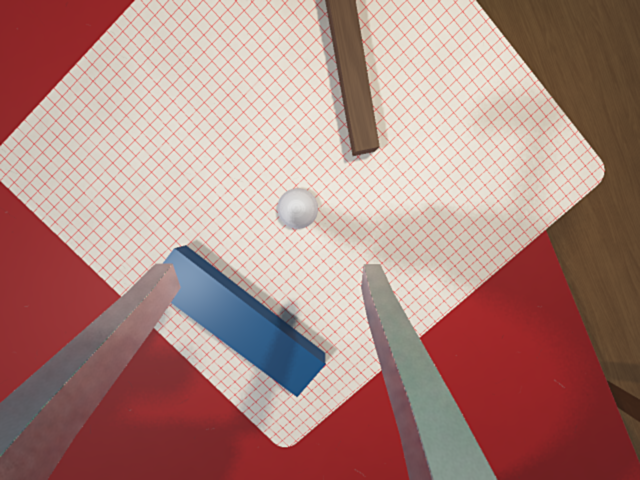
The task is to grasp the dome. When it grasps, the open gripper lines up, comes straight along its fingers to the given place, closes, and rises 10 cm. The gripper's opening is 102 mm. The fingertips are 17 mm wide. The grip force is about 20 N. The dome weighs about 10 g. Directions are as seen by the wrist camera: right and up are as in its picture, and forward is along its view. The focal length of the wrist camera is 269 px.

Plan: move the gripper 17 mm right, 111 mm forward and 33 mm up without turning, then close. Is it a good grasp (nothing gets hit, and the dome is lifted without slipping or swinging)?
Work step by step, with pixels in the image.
Open fingertips: (255, 226) and (361, 226)
Their height above the table: 10 mm
Way in: clear.
The fingers overlap it by 4 mm from their tips.
They meet a corner or a slope.
That's too steep for friction to hold.
Answer: No.
